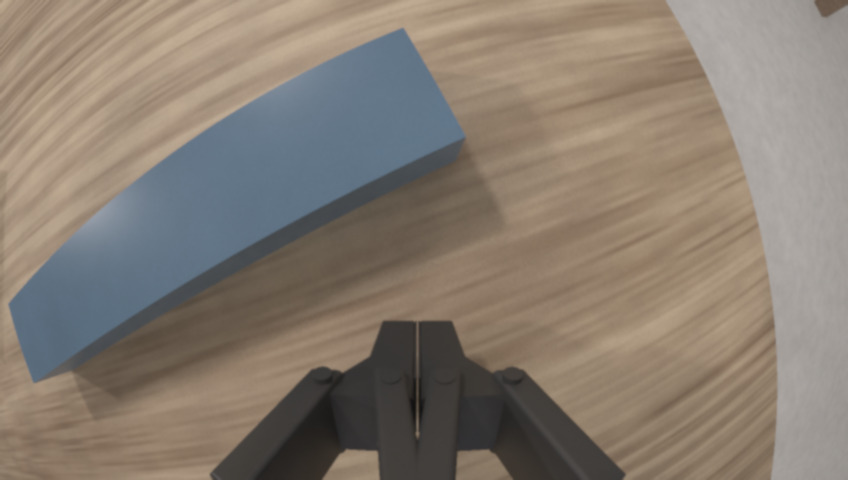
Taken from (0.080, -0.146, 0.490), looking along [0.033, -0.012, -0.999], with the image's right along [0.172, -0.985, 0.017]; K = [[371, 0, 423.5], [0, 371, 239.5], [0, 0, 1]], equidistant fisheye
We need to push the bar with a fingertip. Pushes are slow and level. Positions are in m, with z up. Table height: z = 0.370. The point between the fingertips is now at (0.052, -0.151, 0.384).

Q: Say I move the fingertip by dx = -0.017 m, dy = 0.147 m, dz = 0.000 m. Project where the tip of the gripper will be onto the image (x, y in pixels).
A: (66, 295)

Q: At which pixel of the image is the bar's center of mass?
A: (162, 244)

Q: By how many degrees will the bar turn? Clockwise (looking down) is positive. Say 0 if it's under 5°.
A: 16
